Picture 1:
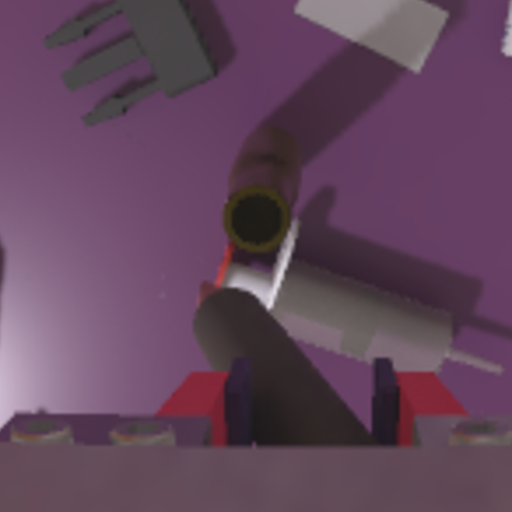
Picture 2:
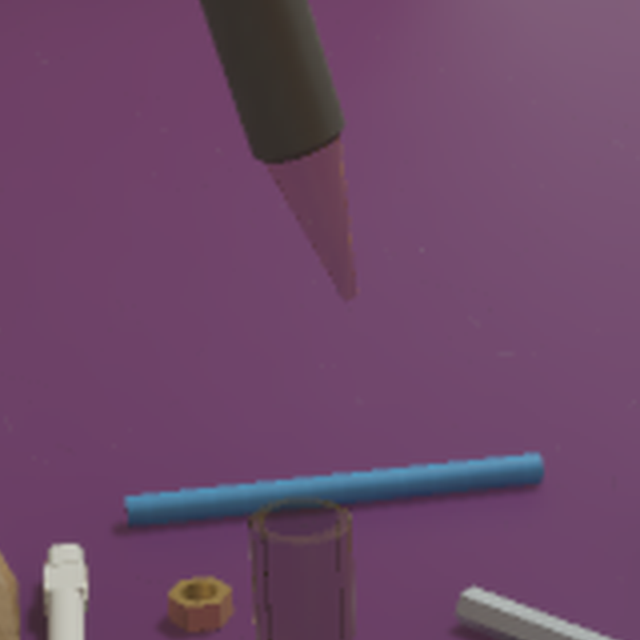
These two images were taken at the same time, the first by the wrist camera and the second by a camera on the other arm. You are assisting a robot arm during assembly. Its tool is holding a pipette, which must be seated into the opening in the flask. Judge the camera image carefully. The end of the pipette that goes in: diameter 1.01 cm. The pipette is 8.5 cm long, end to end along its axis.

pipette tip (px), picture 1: (204, 286)
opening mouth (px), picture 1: (256, 219)
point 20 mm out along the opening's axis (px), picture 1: (252, 241)
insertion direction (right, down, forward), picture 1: [-0.01, -0.26, 0.96]
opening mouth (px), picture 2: (300, 518)
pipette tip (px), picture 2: (350, 297)
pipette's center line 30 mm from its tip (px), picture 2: (275, 67)
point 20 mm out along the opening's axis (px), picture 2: (294, 380)
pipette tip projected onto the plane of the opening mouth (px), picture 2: (354, 494)
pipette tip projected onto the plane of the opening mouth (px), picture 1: (217, 249)
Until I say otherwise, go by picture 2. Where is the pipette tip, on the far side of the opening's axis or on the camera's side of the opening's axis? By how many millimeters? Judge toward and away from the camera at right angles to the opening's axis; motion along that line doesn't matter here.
far side, 7 mm
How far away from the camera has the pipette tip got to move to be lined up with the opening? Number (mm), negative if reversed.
-7
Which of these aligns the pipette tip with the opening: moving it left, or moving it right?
left
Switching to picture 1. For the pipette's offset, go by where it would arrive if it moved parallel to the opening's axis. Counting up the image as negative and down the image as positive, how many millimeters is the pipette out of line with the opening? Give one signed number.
+6 mm
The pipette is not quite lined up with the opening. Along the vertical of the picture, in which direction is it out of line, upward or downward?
Downward
